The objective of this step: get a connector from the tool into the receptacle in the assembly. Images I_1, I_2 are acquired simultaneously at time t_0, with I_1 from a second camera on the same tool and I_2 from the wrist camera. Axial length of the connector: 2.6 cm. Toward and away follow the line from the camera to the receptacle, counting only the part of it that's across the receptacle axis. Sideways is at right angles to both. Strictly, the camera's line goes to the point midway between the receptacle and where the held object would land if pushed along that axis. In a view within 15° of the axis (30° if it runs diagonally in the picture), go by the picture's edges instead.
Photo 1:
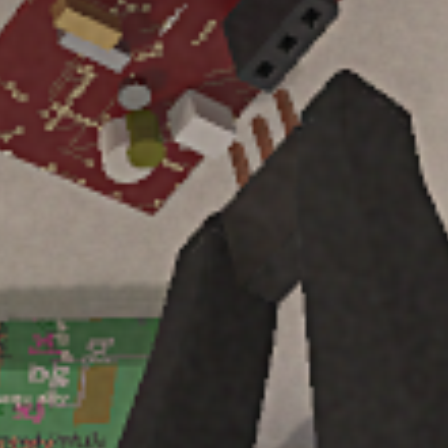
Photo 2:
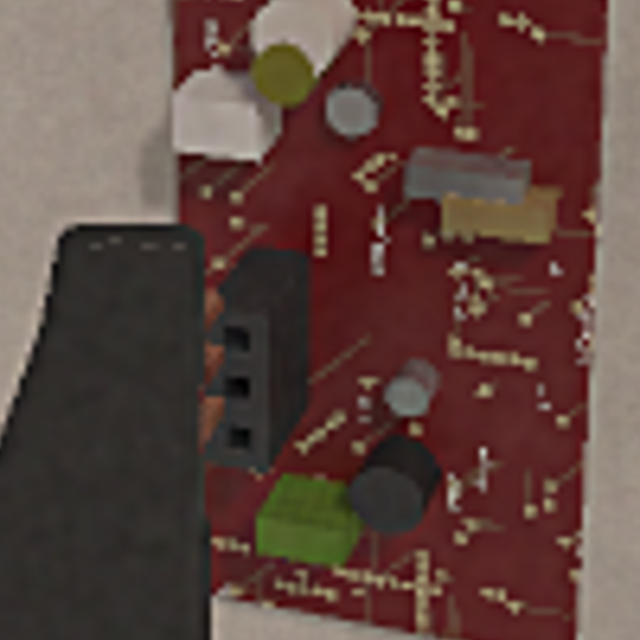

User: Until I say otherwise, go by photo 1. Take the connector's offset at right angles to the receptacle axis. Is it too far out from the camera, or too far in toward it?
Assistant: Too far out from the camera, 4.3 mm.
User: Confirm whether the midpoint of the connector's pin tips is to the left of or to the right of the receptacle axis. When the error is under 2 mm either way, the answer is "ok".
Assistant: Left
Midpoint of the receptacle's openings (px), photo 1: [288, 44]
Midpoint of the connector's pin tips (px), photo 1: [257, 120]
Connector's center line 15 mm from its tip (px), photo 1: [280, 193]
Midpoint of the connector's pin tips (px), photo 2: [215, 352]
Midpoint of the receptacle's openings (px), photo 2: [235, 390]
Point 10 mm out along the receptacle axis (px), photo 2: [197, 446]
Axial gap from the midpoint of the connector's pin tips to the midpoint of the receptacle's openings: 7.9 mm
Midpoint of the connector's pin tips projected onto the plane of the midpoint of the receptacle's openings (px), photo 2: [245, 310]
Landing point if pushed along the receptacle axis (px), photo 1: [246, 84]
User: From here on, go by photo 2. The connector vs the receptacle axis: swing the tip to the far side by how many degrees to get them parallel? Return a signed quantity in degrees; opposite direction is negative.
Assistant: 0.3
